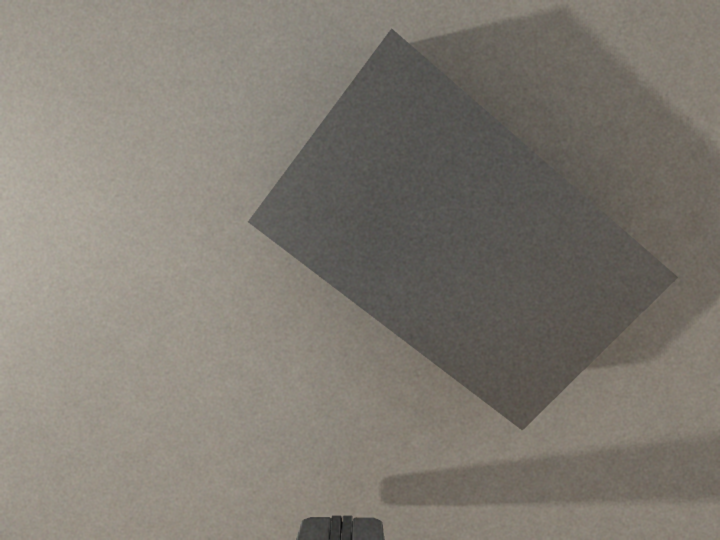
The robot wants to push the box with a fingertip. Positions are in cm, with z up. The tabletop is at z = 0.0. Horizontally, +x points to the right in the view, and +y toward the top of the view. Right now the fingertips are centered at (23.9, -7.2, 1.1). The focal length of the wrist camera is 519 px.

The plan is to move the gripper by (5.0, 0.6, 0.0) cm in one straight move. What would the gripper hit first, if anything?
Nothing

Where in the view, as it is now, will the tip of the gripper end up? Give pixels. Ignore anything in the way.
(572, 510)

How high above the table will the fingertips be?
1.1 cm
